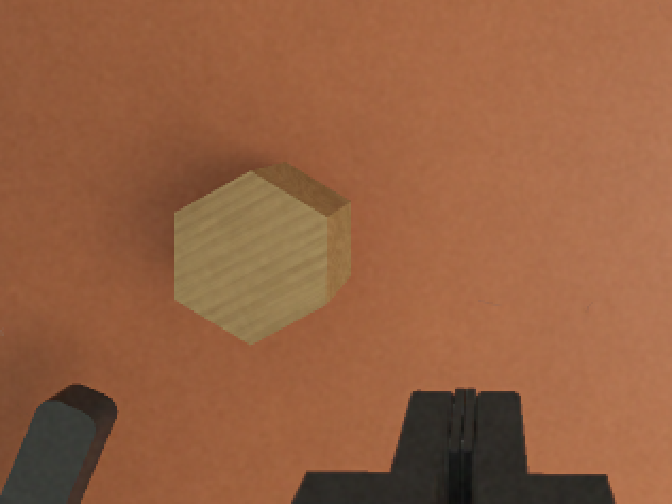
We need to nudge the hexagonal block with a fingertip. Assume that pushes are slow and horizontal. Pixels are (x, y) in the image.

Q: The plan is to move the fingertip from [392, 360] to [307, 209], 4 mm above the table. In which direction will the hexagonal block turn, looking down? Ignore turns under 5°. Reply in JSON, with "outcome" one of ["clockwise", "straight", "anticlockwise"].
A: {"outcome": "anticlockwise"}
